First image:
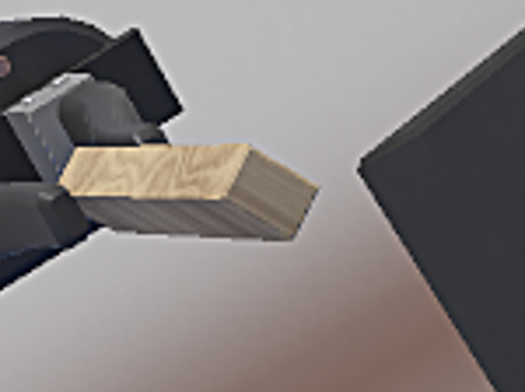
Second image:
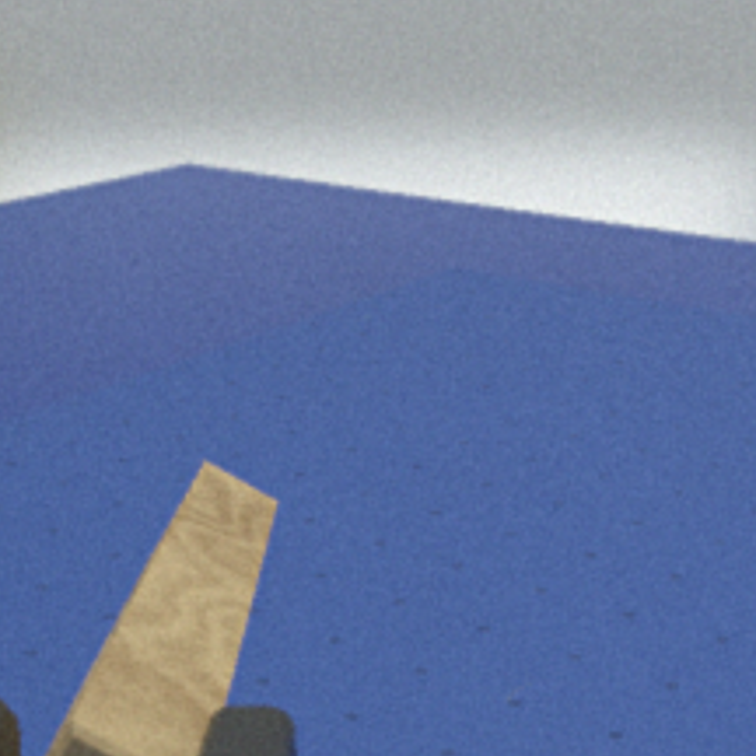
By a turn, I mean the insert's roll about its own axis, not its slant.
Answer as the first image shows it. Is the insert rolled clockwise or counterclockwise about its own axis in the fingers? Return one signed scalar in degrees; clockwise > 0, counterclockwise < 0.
-30
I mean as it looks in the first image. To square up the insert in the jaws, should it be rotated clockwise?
yes
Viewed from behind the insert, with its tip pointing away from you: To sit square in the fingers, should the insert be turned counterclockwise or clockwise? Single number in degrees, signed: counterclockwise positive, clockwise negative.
30
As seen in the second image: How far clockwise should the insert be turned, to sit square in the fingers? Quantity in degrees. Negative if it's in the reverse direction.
-30
